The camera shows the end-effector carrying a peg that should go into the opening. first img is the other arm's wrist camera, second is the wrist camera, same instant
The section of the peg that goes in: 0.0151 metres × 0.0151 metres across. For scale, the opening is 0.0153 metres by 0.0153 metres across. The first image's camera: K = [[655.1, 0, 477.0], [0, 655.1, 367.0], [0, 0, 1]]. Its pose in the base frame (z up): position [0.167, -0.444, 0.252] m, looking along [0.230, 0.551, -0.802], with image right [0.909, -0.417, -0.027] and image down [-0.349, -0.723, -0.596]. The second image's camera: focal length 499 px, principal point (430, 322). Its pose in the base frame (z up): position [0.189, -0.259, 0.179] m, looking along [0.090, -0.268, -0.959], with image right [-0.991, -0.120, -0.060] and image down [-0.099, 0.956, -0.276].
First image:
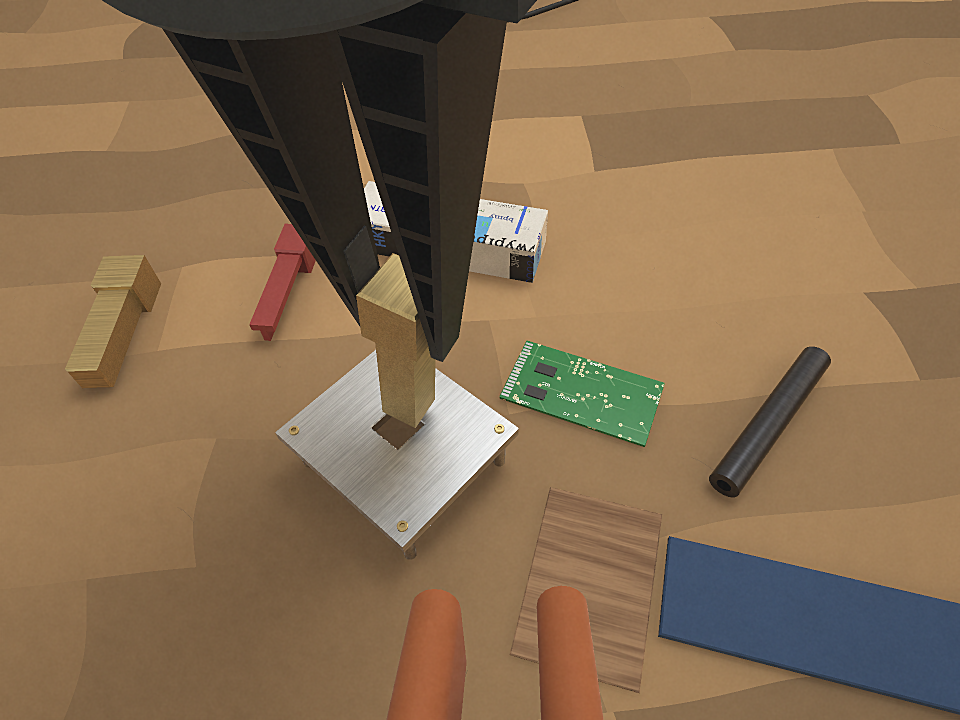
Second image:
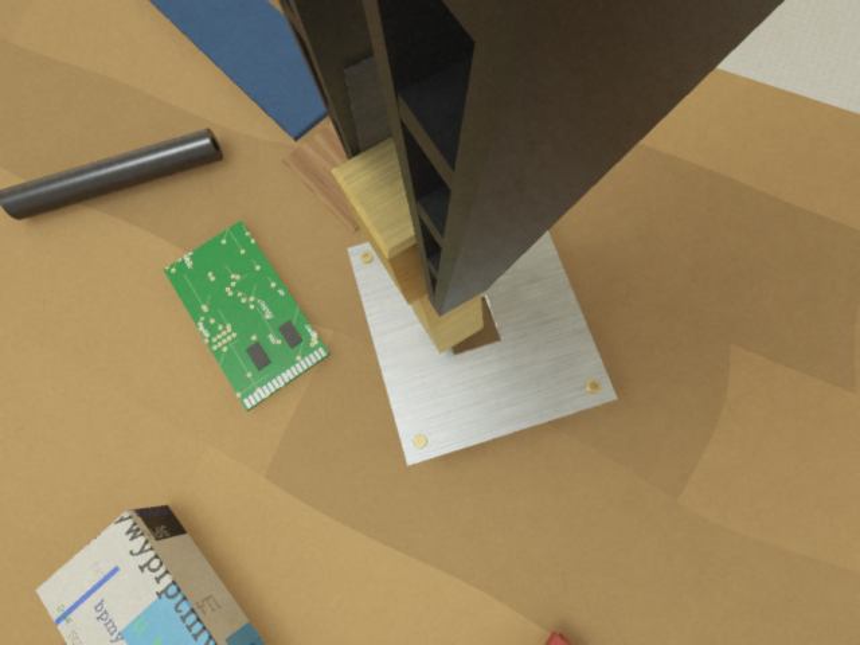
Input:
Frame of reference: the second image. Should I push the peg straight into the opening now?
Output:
No. Tilt the peg's rear end 4° right and 4° to the near side, pivoting on its tip. Twist it 14° clockwise, as seen from its rear end. Shift the peg 6.5 mm right and 1.1 mm to the far side. Then guide it straight in.
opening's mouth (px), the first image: (397, 425)
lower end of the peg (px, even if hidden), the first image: (408, 406)
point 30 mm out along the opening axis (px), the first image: (387, 382)
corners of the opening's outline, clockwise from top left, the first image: (370, 427), (398, 403), (424, 423), (397, 449)
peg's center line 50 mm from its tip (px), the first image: (405, 328)
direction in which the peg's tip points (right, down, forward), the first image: [-0.06, 0.58, 0.81]
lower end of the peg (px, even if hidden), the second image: (448, 321)
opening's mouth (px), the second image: (469, 324)
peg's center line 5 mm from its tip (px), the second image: (447, 315)
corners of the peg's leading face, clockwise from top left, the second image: (419, 315), (456, 293), (479, 327), (441, 350)
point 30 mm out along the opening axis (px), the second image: (471, 292)
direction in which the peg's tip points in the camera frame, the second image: [0.12, 0.34, 0.93]
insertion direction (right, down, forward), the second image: [0.06, 0.28, 0.96]
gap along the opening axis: 7.1 mm
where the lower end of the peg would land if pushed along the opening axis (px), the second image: (449, 327)
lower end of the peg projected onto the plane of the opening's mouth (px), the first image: (410, 416)
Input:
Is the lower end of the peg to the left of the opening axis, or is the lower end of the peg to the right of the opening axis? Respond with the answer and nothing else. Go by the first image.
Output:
right
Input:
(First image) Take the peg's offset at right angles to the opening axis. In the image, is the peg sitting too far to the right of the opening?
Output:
Yes
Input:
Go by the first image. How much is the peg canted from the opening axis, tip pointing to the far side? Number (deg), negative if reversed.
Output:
2
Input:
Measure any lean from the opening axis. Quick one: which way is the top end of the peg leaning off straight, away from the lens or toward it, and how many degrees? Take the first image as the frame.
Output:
Toward the lens, 2°
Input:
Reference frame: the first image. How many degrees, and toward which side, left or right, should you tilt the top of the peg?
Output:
5 degrees, left
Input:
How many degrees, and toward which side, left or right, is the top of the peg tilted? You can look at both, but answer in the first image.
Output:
5 degrees, right
